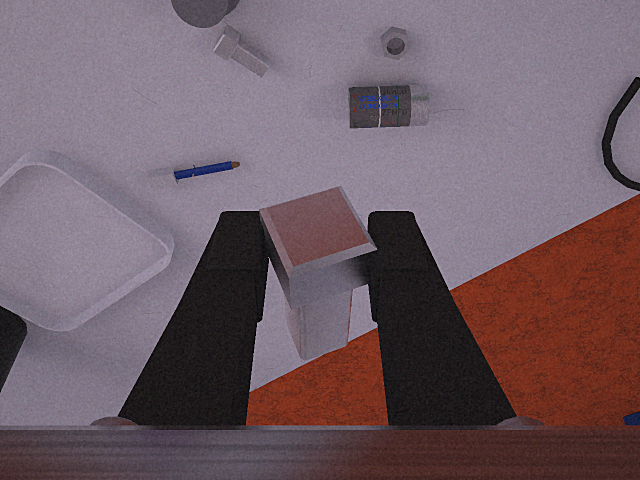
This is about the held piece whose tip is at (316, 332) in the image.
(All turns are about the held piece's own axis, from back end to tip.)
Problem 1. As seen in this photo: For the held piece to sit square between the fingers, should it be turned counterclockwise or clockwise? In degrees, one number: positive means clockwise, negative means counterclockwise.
+21

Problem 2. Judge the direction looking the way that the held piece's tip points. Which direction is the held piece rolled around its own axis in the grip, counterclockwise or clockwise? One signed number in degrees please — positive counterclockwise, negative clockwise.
+21

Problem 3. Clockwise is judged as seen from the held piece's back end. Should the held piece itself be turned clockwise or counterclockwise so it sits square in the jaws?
Clockwise

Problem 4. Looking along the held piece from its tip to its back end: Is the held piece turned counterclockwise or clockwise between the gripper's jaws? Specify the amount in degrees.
21° clockwise
